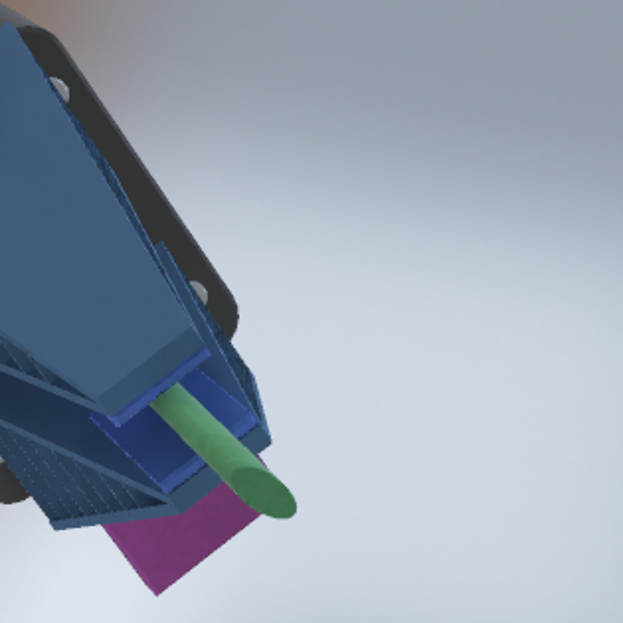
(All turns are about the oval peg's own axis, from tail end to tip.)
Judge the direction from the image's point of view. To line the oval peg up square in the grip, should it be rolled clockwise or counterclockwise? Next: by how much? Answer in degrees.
Clockwise, 18°
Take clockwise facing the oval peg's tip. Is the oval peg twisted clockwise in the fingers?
No
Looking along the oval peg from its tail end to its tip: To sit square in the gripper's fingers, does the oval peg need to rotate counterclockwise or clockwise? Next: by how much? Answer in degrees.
Counterclockwise, 18°
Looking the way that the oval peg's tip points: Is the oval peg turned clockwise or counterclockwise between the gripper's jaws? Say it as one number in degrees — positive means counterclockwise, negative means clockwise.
-18
